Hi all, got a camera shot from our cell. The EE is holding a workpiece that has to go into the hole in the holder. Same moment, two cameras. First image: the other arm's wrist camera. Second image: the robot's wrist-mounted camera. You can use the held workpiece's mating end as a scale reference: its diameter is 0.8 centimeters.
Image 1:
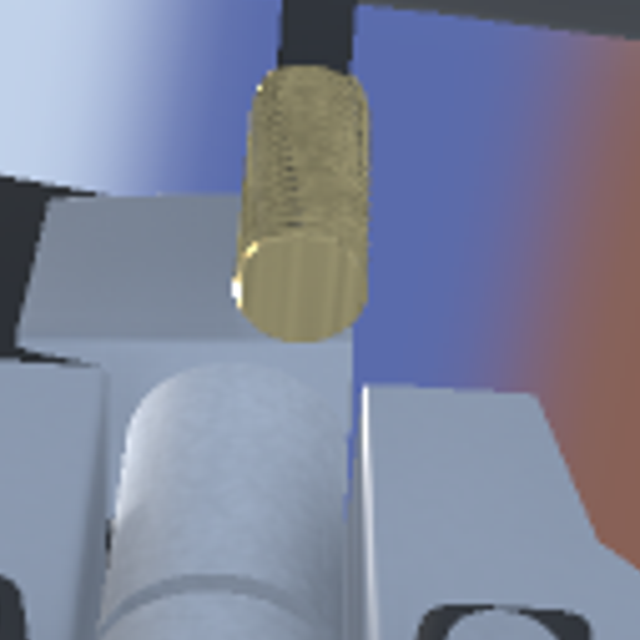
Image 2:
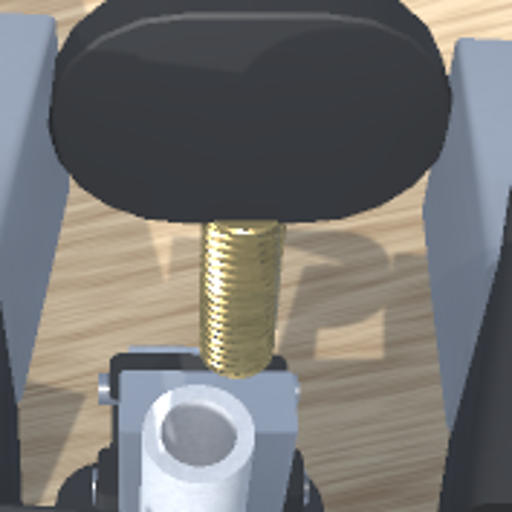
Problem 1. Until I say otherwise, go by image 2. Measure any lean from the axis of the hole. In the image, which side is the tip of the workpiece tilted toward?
Right
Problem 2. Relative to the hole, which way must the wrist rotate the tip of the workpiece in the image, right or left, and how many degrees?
Left, 2 degrees
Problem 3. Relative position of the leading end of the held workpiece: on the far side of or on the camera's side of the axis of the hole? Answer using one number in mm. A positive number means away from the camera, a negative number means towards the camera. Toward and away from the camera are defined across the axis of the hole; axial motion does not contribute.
+3.3
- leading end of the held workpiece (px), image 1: (300, 291)
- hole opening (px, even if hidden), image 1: (236, 451)
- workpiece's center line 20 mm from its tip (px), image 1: (309, 124)
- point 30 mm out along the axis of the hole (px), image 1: (261, 164)
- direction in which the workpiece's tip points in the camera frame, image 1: [-0.08, 0.62, -0.78]
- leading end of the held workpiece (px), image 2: (236, 349)
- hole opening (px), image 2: (198, 432)
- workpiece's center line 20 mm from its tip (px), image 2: (243, 217)
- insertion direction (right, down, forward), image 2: [-0.05, 0.75, 0.65]
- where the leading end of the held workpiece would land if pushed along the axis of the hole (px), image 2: (229, 409)
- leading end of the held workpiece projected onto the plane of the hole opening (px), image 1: (294, 405)
